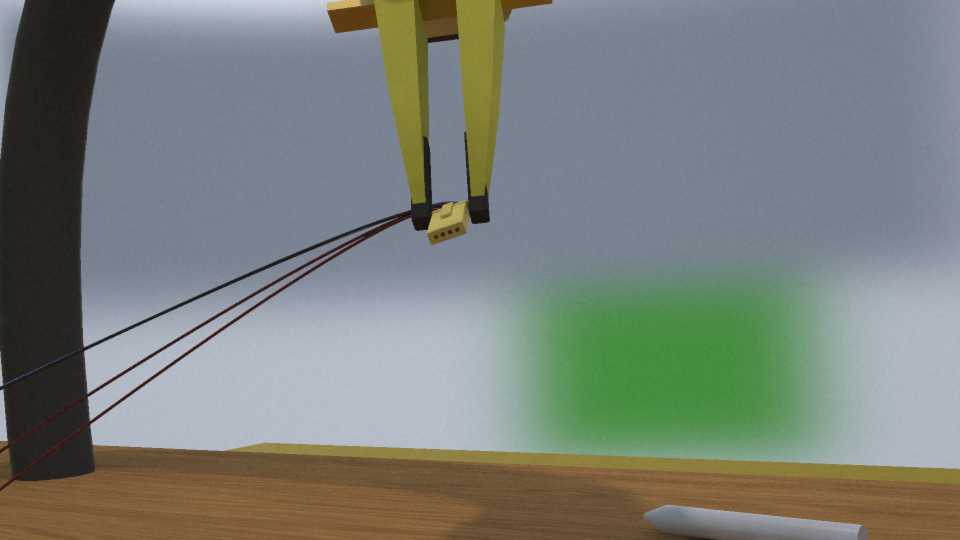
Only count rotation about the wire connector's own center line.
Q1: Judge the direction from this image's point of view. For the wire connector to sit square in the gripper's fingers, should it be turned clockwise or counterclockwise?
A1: clockwise

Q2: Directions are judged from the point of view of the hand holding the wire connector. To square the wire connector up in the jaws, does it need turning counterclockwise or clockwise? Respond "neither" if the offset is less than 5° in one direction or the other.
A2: counterclockwise
